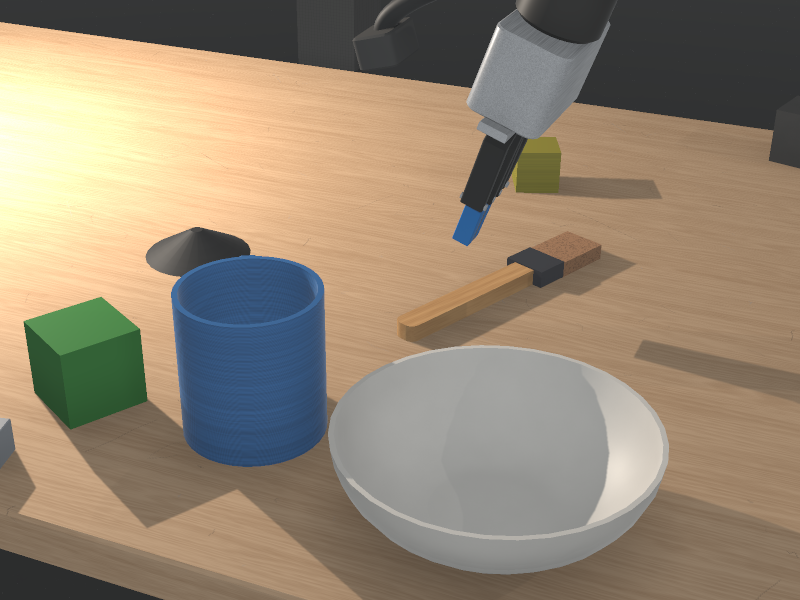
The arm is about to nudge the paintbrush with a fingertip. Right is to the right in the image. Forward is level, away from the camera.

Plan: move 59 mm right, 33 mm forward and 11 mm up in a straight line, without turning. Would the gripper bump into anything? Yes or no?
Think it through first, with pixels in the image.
Path of the gripper's tip: [465, 236] to [545, 202]
Height above the table: 54 mm to 65 mm
Nothing is in the way.
Answer: No
